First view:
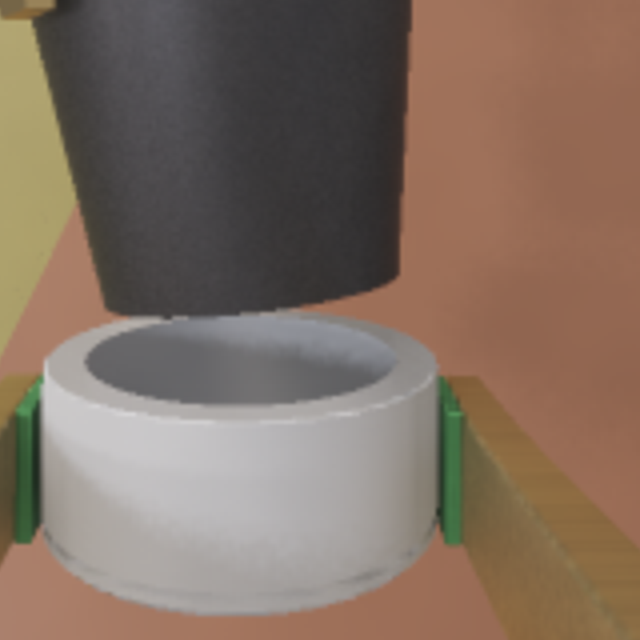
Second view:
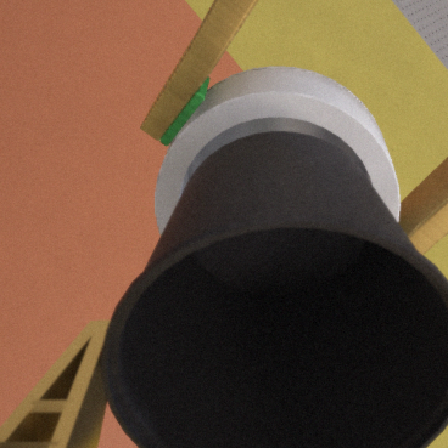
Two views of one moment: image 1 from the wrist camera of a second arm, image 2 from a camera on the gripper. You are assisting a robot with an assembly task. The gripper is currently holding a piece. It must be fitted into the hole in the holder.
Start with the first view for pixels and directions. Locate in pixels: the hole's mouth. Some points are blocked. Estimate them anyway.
(241, 354)
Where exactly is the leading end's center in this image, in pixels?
(252, 287)
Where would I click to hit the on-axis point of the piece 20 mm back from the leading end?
(239, 158)
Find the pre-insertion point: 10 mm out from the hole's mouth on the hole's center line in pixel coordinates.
(242, 290)
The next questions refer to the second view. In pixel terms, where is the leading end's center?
(277, 218)
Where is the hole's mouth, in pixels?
(277, 210)
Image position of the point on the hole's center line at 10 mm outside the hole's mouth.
(276, 228)
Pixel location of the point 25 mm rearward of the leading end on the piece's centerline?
(282, 285)
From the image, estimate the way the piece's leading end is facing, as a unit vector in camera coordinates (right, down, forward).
[-0.04, -0.50, 0.87]
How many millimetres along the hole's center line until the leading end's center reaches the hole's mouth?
11.0 mm
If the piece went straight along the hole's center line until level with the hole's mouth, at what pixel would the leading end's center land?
(278, 199)
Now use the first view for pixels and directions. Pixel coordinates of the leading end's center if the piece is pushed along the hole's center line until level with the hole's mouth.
(252, 358)
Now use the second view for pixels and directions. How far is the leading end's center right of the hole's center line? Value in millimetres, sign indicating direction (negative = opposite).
0.2
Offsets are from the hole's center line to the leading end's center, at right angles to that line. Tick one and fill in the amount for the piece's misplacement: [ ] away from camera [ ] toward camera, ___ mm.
Toward camera, 3.0 mm
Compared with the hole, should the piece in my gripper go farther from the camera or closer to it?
It should go farther from the camera.
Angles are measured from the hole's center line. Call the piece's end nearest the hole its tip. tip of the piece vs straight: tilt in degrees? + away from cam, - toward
-7°
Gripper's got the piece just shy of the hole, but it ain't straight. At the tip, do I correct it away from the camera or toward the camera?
Away
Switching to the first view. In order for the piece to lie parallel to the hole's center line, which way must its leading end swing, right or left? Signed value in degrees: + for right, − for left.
-6
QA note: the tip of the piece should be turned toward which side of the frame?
Left
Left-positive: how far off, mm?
-1.6 mm
